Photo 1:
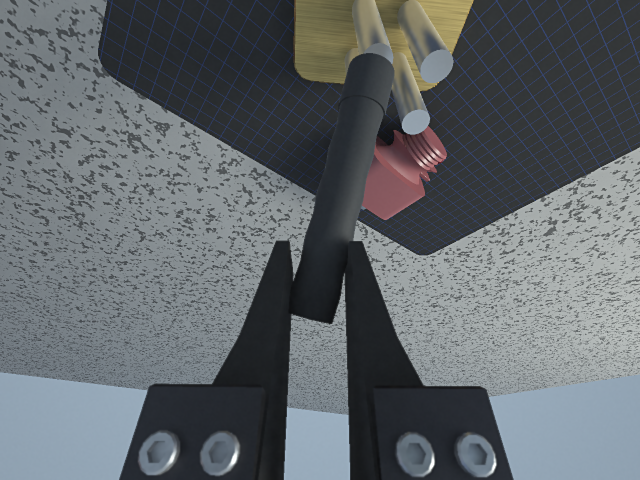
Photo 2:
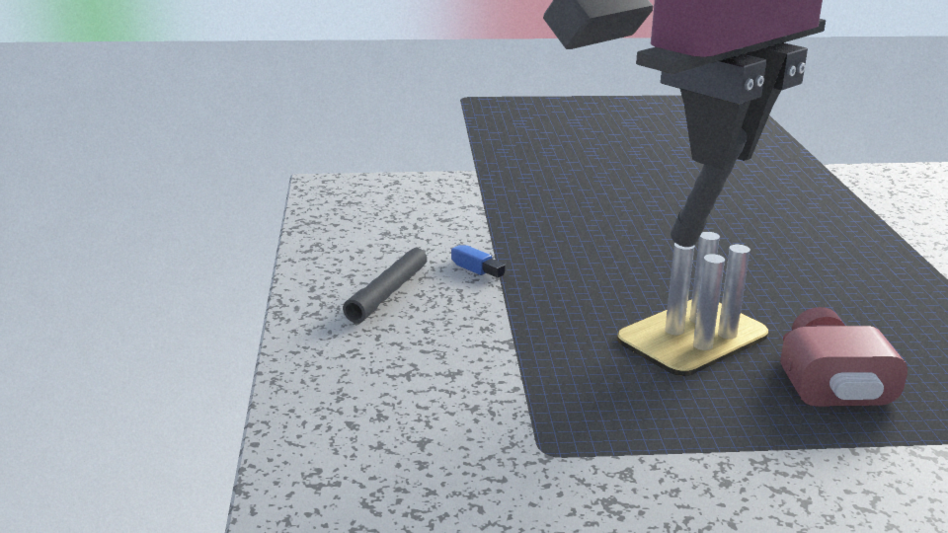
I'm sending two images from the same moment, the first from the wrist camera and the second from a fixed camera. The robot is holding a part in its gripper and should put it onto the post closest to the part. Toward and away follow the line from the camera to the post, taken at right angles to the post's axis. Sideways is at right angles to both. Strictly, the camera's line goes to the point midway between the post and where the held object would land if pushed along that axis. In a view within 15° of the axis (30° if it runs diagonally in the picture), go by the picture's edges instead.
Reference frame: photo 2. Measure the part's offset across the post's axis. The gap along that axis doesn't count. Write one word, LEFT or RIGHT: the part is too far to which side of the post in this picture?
LEFT
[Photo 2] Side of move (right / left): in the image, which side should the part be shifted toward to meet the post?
Right
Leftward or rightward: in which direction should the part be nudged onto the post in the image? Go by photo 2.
Rightward
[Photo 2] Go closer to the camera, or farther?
Farther.
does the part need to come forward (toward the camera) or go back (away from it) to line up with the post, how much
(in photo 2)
back, 2.4 mm
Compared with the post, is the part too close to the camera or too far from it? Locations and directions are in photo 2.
Too close
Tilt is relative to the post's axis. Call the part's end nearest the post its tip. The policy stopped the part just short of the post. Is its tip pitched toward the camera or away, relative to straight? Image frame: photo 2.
Its tip is pitched away from the camera.
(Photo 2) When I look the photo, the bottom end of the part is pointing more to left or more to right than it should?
left
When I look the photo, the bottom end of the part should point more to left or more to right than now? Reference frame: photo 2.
right
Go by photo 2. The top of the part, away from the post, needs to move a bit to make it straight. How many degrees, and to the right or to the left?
12.5° to the left
